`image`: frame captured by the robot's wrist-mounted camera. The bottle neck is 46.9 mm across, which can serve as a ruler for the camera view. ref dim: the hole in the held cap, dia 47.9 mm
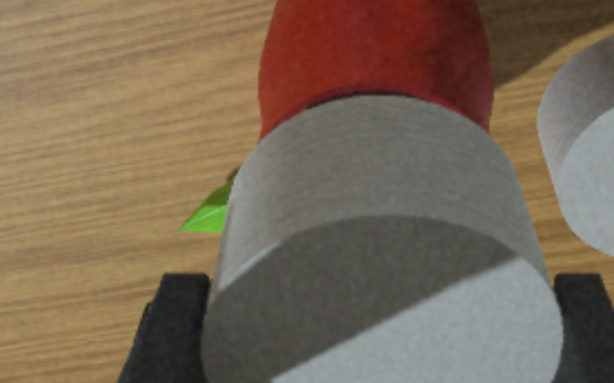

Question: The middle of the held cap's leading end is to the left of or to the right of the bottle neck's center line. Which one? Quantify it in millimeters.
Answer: Right, 0.4 mm

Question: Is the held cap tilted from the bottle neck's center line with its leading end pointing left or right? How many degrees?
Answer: Left, 2°

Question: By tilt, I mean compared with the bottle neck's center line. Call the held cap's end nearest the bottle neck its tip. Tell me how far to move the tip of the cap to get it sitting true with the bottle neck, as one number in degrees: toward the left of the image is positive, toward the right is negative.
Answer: -2°

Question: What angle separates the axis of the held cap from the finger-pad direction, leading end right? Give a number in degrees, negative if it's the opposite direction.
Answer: -2

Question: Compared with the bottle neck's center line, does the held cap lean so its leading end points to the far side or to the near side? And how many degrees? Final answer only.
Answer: 0°

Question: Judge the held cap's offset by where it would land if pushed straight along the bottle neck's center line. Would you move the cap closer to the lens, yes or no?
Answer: No

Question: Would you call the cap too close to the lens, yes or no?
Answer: Yes

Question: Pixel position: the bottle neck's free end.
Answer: (374, 193)

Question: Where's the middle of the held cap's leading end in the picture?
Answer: (376, 221)

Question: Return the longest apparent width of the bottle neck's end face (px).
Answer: 239 px

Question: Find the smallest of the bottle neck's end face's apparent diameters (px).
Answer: 191 px

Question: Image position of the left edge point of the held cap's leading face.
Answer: (228, 223)

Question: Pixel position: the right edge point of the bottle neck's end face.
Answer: (493, 194)

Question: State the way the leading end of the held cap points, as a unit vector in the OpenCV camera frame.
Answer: [-0.04, -0.51, 0.86]

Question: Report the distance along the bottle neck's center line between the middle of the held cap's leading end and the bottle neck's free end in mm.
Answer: 12.4 mm

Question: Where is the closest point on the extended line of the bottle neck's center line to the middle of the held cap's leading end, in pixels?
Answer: (374, 237)

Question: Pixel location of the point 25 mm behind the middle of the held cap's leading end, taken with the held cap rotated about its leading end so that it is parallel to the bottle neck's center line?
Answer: (375, 331)

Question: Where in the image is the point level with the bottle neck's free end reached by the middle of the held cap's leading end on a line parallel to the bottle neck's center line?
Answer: (376, 178)
